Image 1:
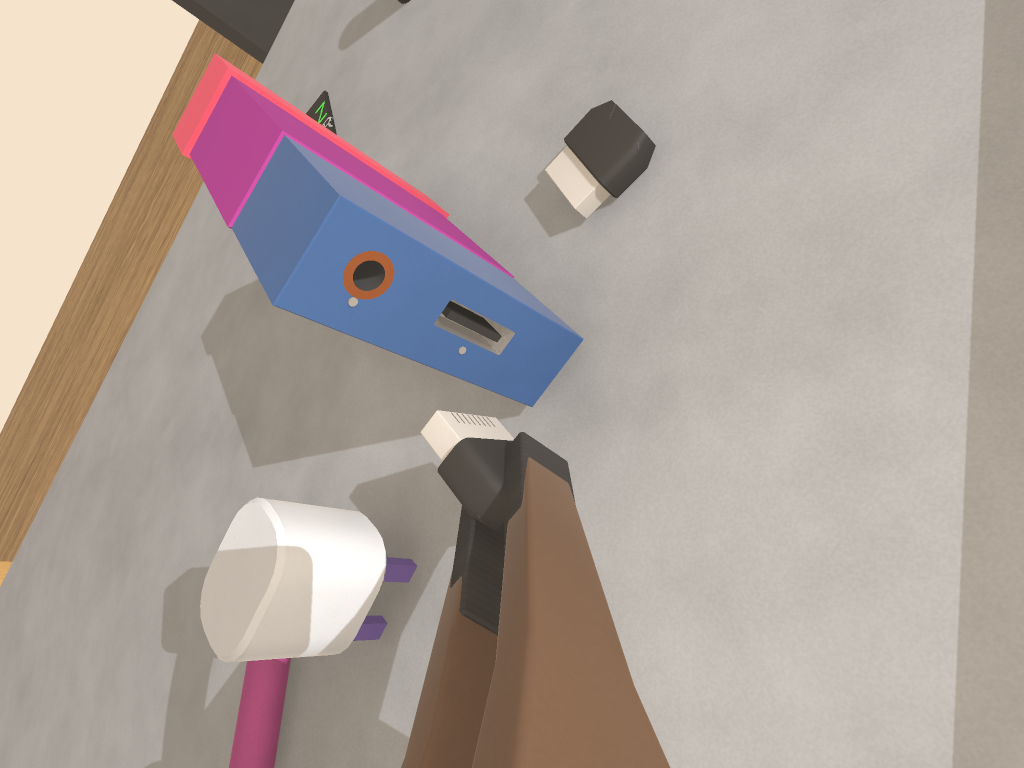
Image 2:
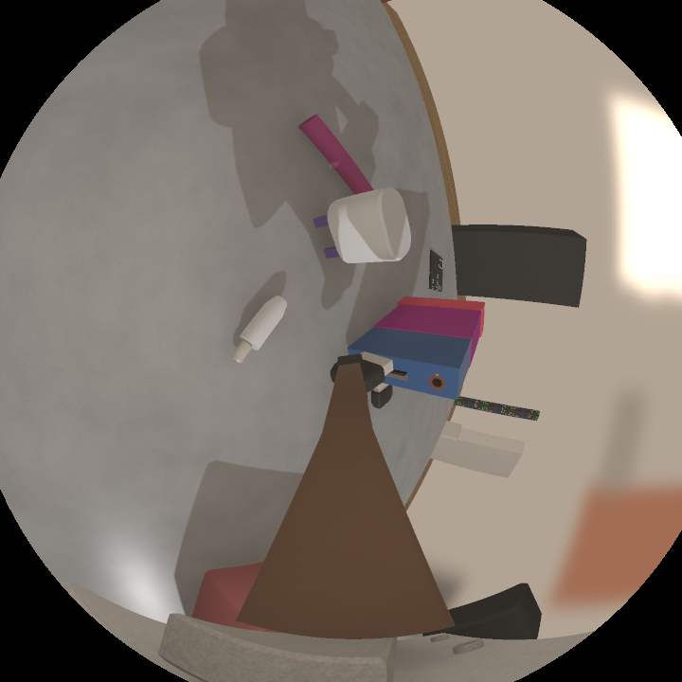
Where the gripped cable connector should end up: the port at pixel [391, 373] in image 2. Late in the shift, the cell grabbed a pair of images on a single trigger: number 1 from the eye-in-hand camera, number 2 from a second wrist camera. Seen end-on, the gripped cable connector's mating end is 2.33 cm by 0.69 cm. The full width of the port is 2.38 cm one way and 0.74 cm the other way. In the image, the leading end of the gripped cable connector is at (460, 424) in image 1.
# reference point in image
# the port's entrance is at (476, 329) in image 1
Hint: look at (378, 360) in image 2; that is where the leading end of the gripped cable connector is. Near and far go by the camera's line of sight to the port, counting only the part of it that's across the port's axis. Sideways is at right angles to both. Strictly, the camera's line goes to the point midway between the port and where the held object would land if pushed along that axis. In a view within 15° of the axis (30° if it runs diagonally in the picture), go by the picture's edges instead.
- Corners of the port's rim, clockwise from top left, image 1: (451, 298), (515, 332), (499, 355), (433, 324)
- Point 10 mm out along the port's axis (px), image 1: (496, 350)
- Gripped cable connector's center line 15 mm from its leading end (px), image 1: (496, 469)
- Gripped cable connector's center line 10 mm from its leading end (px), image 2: (367, 367)
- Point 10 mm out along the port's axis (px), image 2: (385, 381)
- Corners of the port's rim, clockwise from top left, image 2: (376, 365), (407, 372), (407, 380), (377, 374)
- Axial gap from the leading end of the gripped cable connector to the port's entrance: 14.3 mm
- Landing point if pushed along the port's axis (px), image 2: (389, 349)
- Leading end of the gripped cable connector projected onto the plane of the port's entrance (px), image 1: (434, 390)

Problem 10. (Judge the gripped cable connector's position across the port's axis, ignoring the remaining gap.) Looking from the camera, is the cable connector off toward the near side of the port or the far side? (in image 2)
Near side

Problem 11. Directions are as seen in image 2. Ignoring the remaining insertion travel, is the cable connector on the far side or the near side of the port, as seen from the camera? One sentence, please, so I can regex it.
It is on the near side.

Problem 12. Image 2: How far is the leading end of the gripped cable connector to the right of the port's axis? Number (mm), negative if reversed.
-12.3

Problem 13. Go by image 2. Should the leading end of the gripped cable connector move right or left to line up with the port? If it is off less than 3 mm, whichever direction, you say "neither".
Right
